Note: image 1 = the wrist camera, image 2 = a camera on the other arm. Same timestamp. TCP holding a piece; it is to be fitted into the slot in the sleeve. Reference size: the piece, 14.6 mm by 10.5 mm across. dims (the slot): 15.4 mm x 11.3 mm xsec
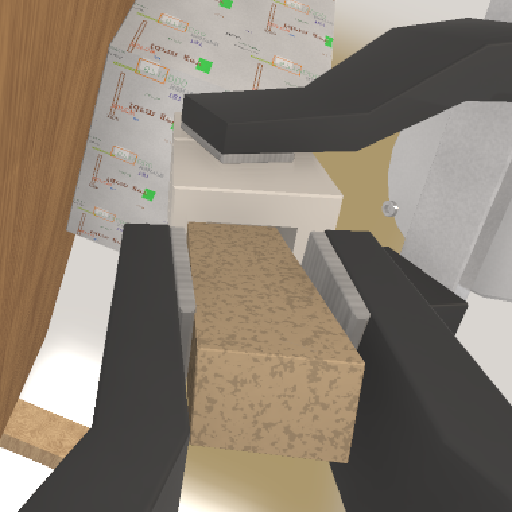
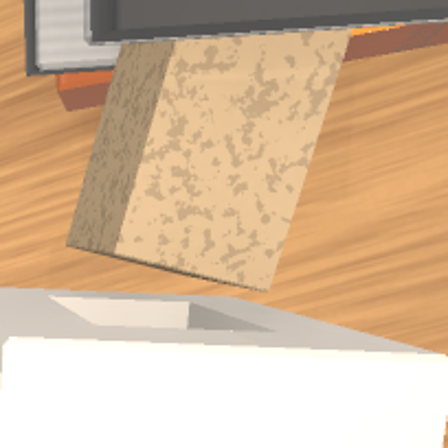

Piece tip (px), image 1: [228, 253]
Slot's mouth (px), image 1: [247, 252]
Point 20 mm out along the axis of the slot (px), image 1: [265, 326]
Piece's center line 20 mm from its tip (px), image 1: [243, 304]
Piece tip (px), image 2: [154, 266]
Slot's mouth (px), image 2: [148, 312]
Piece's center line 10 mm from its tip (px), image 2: [194, 132]
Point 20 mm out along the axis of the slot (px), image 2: [177, 11]
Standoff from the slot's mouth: 2.9 mm
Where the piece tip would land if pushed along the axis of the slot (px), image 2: [150, 306]
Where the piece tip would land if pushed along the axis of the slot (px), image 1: [226, 244]

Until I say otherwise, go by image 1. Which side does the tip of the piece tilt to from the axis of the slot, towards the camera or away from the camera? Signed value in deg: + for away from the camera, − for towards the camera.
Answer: 11

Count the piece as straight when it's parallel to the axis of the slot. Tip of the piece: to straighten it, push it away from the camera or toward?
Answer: Toward

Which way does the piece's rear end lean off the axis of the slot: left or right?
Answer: Right

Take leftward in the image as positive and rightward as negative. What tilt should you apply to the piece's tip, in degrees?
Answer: -3°

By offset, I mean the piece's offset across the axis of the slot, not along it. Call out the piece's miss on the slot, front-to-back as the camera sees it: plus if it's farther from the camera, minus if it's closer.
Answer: -2.4 mm
